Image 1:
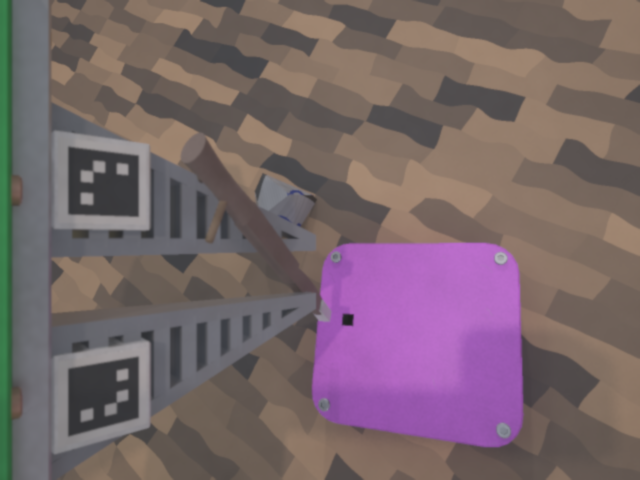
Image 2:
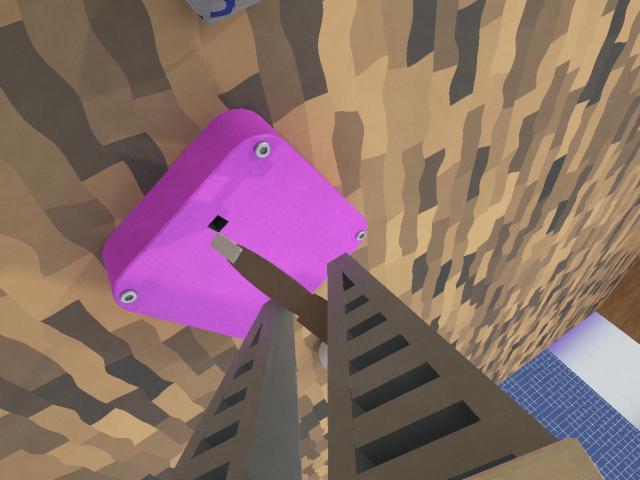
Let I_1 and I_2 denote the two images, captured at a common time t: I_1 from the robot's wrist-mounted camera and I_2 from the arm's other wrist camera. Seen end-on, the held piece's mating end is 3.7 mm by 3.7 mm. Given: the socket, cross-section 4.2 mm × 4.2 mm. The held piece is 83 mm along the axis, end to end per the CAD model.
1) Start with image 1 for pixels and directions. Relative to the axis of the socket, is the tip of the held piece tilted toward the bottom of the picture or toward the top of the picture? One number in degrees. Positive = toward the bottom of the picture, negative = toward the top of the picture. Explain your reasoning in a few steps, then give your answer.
Tip at (325, 316)
50 mm back along its center line: (266, 241)
If it were straight, that would be at (252, 295)
The difference has a component of 56.7 px toward the top of the picture
At about 4.2 px/mm, that's 56.7 / 4.2 = 13.5 mm
Its back end leans asin(13.5 / 50) = 16° that way, so its tip points toward the bottom of the picture
Answer: +16
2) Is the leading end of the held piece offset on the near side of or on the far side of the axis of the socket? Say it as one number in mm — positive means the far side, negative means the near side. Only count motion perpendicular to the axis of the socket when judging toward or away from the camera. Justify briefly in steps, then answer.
Image 1: tip at (325, 316), socket at (347, 319)
Image 2: tip at (219, 241), socket at (218, 224)
Let g be the gap along the axis, d the offset away from image 1's camera, and s the offset downward in image 1
s ≈ 1.0 mm
In image 1 it looks 7.5 mm out along the axis: 0.31 g + 0.95 d - 0.01 s = 7.5
In image 2 it looks 3.7 mm out along the axis: 0.67 g - 0.73 d + 0.15 s = 3.7
Solving: g = 10.3 mm, d = 4.6 mm
Answer: +4.6
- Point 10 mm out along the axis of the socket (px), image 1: (339, 317)
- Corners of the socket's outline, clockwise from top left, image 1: (342, 313), (353, 314), (353, 326), (341, 325)
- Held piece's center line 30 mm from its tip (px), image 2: (300, 302)
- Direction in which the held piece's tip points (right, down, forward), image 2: [-0.69, -0.39, 0.61]
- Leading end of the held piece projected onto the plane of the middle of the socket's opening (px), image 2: (205, 217)
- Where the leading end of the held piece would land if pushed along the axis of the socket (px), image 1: (335, 319)
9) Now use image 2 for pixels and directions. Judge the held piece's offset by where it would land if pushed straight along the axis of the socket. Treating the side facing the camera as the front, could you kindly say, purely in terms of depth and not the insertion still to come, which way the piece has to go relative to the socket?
Toward the back
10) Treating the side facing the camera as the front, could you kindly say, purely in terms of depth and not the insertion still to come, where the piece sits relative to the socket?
In front of it
